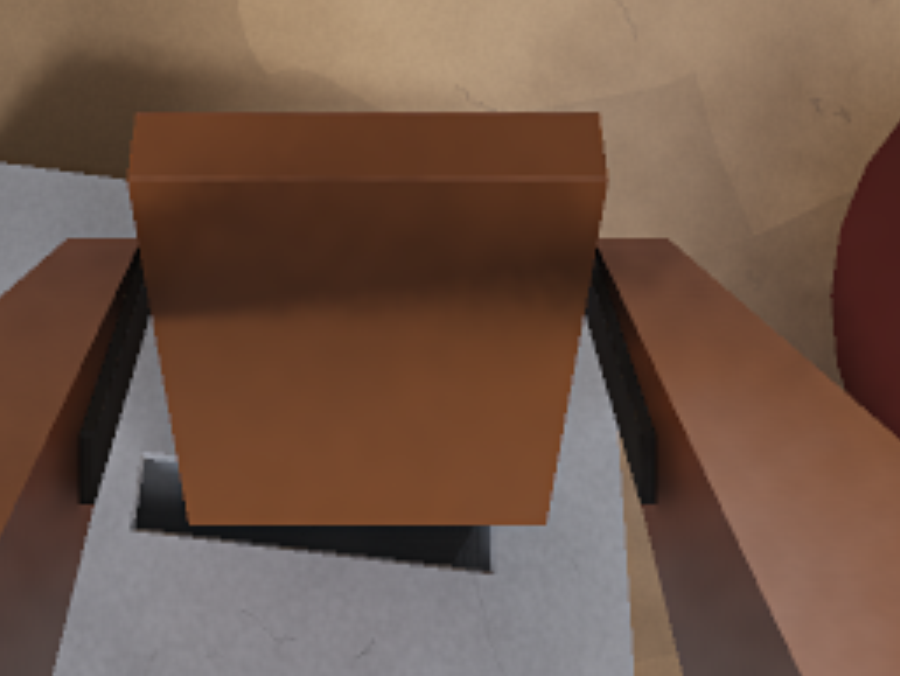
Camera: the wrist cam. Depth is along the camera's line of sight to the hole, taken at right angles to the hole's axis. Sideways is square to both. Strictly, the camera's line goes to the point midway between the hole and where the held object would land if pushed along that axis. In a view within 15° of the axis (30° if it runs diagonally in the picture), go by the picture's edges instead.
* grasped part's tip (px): (367, 495)
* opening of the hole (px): (316, 512)
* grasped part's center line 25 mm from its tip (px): (367, 379)
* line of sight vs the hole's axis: 19.9°
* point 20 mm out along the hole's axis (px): (348, 433)
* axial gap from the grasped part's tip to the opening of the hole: 4.2 mm
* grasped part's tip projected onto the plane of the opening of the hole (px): (360, 510)
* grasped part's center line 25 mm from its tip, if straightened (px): (415, 390)
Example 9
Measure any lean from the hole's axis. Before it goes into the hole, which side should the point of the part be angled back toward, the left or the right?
It should be angled back toward the left.
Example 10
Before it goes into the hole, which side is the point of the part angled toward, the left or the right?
It's angled toward the right.
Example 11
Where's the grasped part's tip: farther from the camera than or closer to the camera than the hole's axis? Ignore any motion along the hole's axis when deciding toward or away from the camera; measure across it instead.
farther
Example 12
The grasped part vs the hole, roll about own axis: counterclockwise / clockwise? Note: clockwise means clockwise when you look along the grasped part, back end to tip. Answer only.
counterclockwise
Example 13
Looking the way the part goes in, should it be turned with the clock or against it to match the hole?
With it
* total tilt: 9.9°
